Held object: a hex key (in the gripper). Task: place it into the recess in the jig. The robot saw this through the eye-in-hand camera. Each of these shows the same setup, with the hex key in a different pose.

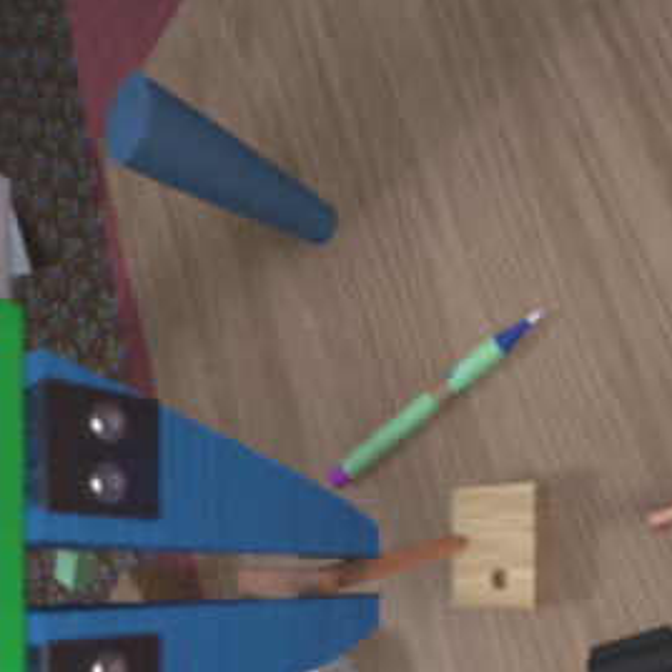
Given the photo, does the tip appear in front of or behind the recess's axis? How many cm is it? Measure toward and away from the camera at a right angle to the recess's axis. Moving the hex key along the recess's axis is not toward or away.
behind, 0.68 cm

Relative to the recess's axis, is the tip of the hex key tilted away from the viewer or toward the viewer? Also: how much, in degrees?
away, 4°
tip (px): (460, 542)
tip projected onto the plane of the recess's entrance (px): (480, 543)
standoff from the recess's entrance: 1.08 cm

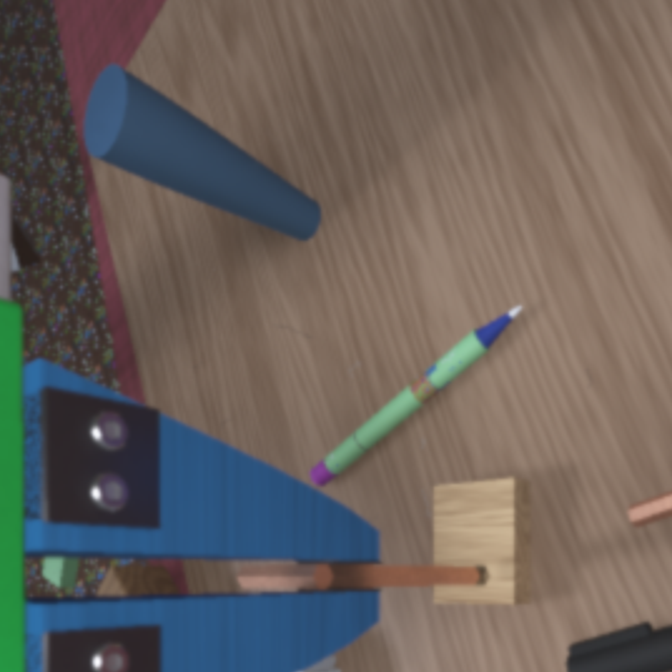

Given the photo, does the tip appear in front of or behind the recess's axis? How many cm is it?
0.00 cm

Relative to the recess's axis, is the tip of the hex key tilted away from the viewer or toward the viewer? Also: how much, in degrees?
0°
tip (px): (471, 575)
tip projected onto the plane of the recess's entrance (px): (480, 575)
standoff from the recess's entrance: 0.49 cm

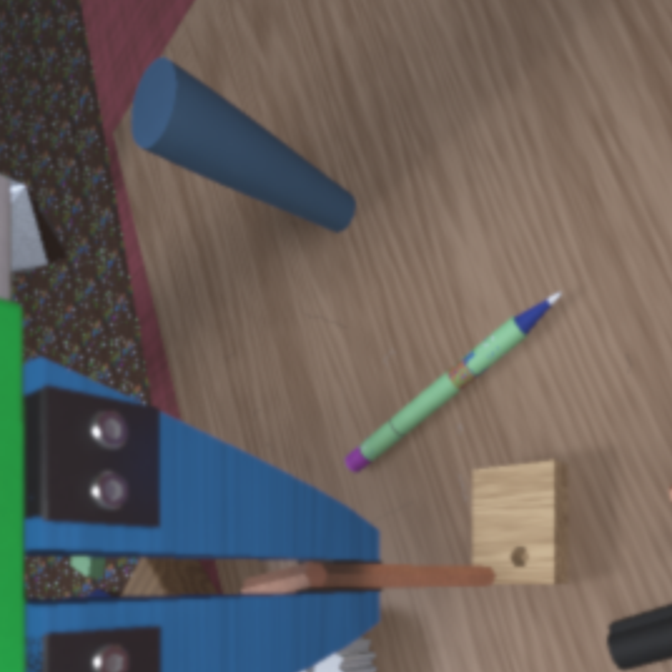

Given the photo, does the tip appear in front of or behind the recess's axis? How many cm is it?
behind, 0.06 cm

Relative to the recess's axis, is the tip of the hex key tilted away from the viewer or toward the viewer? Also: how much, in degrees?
toward, 7°
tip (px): (488, 576)
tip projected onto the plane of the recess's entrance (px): (517, 576)
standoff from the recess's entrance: 1.66 cm

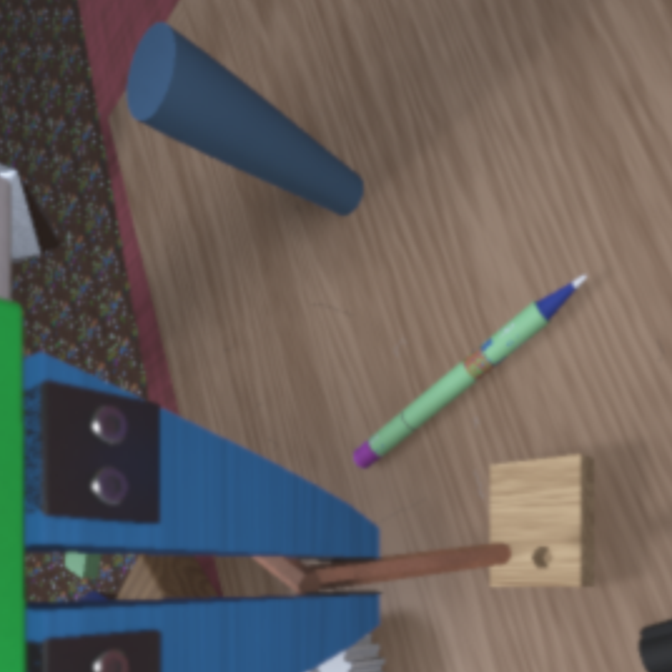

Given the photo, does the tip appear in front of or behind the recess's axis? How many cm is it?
behind, 0.56 cm

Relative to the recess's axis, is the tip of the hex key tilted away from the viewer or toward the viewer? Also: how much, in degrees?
toward, 14°
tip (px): (504, 553)
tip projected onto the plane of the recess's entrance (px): (523, 553)
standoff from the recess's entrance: 1.05 cm

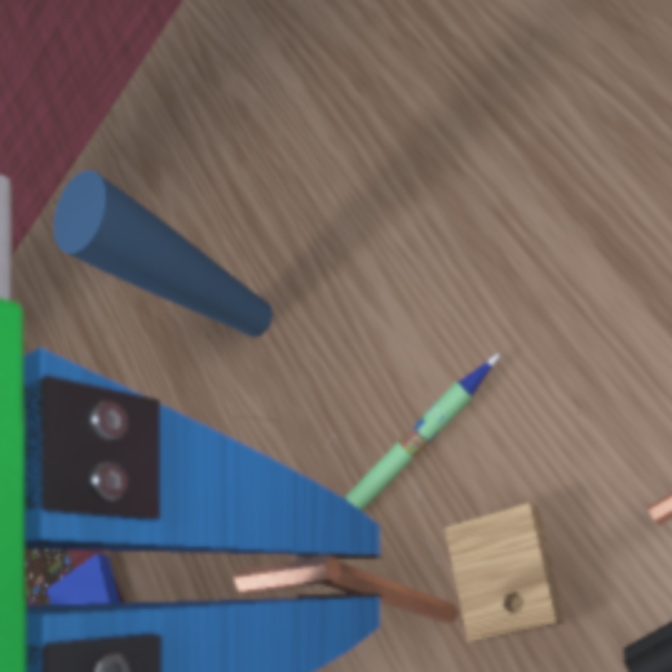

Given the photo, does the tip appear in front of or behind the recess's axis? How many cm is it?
behind, 1.48 cm

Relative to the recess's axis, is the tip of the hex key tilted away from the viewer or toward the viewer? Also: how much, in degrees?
toward, 2°
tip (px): (450, 613)
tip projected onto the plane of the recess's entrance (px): (464, 614)
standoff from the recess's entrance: 1.02 cm

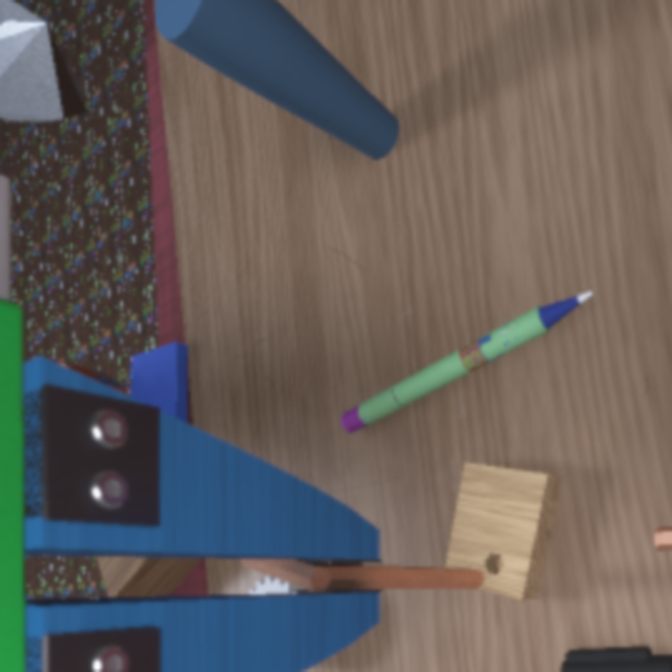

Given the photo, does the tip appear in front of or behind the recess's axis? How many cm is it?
behind, 0.11 cm

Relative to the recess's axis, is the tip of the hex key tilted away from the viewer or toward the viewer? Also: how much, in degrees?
toward, 2°
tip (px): (476, 578)
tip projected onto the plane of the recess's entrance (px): (490, 578)
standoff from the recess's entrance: 0.75 cm

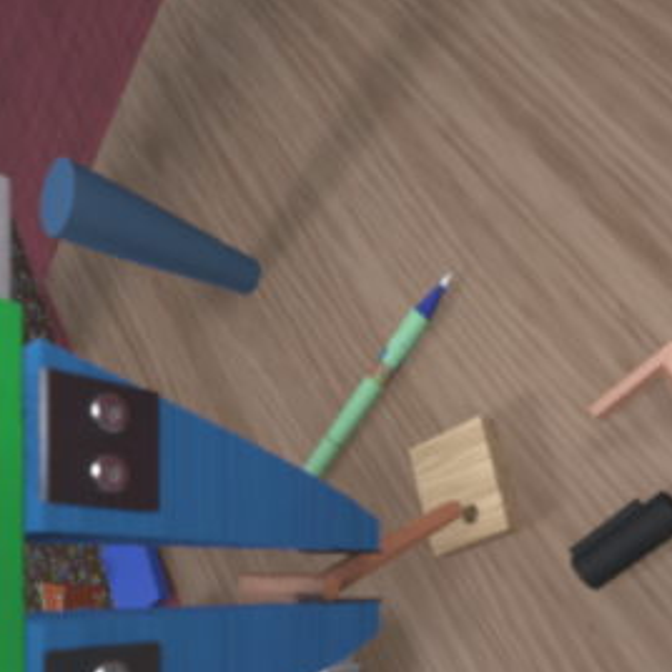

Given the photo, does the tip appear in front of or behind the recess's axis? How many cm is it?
in front, 0.21 cm

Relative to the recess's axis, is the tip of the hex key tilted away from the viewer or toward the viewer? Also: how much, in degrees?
away, 8°
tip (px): (454, 508)
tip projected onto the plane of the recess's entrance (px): (477, 511)
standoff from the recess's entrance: 1.19 cm

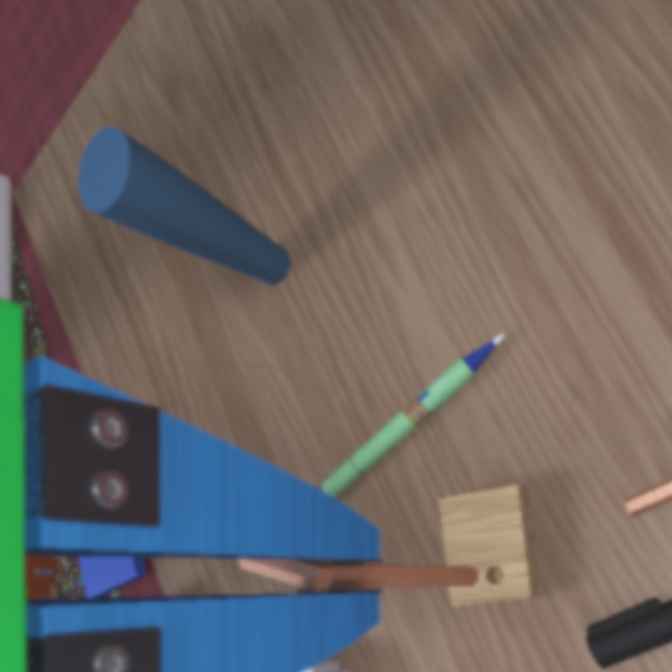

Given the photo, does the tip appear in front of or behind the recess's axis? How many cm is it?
in front, 0.32 cm

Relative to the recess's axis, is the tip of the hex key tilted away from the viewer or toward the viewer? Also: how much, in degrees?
toward, 9°
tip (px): (471, 576)
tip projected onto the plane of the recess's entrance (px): (504, 574)
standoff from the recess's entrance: 2.58 cm
